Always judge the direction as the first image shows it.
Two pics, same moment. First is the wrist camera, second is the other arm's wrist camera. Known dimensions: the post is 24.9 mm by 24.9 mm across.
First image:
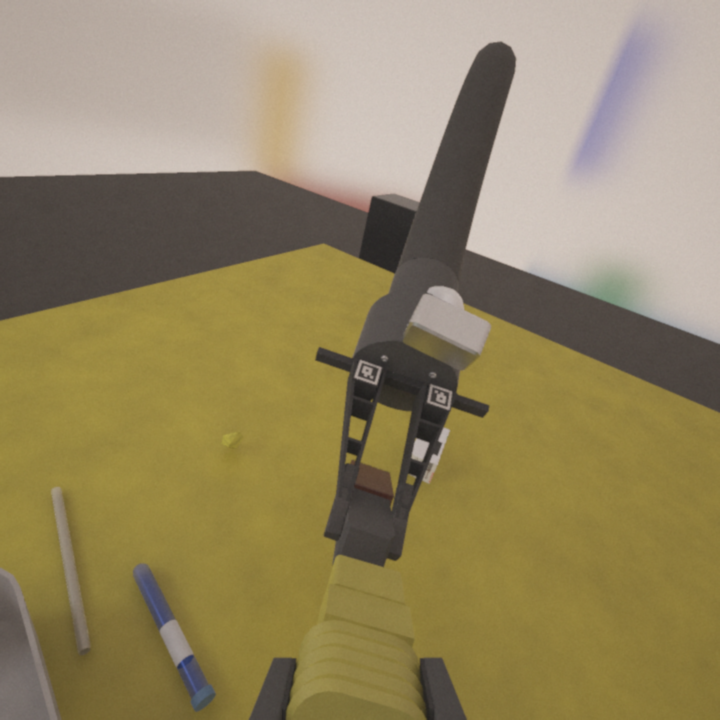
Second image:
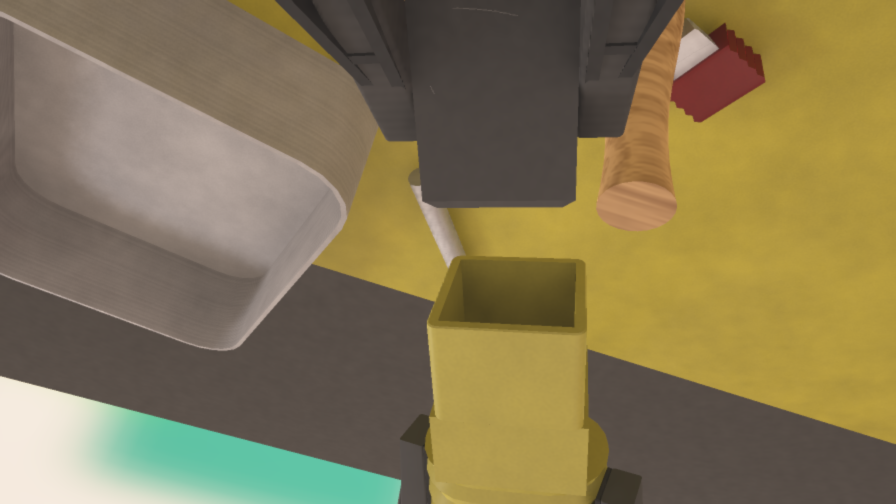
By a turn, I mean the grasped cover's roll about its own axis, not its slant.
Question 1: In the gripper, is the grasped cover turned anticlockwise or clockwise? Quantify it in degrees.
clockwise, 16 degrees
